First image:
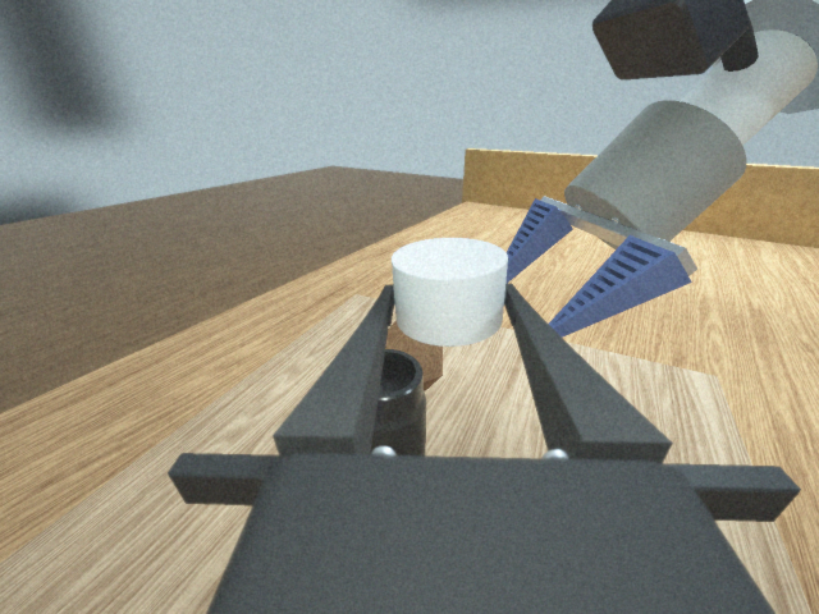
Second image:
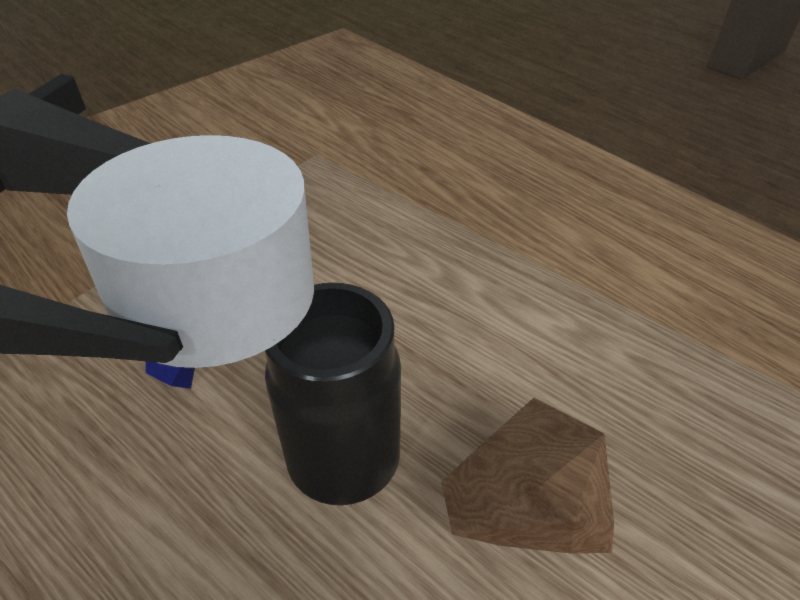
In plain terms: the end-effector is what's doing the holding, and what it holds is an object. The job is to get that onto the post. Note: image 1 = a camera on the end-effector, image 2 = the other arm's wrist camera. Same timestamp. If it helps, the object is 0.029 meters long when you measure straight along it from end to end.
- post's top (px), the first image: [383, 371]
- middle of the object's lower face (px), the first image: [448, 316]
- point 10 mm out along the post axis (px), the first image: [382, 356]
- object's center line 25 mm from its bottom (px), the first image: [448, 264]
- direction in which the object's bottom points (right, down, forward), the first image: [0.05, 0.88, 0.48]
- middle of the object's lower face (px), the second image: [215, 293]
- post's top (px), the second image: [328, 326]
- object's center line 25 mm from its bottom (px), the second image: [193, 205]
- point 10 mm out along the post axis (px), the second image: [325, 304]
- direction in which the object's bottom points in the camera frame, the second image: [-0.03, 0.73, 0.69]
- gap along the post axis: 42.3 mm
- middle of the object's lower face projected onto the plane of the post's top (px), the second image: [246, 397]
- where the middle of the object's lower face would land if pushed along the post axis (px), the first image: [444, 389]
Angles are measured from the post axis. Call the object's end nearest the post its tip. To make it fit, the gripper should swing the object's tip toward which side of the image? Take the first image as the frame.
Left
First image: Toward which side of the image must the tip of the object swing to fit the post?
Left
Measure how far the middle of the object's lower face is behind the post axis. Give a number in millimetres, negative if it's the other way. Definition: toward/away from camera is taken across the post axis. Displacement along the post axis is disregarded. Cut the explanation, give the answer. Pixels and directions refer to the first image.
-14.0
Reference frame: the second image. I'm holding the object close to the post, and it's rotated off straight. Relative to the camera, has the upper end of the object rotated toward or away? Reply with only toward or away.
away
